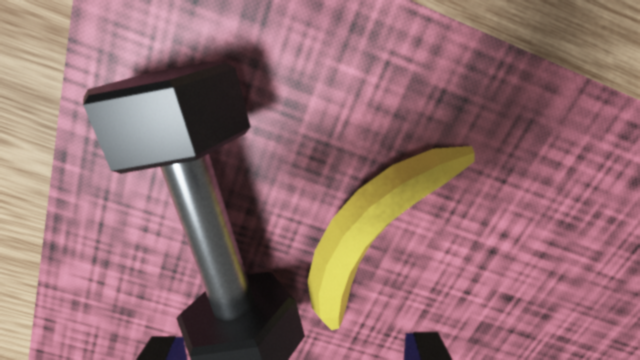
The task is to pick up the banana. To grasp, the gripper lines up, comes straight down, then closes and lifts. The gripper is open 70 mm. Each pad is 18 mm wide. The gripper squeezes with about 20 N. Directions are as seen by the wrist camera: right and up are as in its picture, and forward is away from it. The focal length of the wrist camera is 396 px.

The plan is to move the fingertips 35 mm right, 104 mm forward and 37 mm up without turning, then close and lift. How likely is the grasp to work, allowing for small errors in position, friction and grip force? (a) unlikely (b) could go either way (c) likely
b

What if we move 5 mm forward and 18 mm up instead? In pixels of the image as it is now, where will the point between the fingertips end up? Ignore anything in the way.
(296, 295)

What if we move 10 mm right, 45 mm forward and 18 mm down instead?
(325, 350)

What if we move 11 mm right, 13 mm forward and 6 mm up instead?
(327, 323)

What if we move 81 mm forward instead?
(304, 287)

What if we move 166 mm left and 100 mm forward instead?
(19, 278)
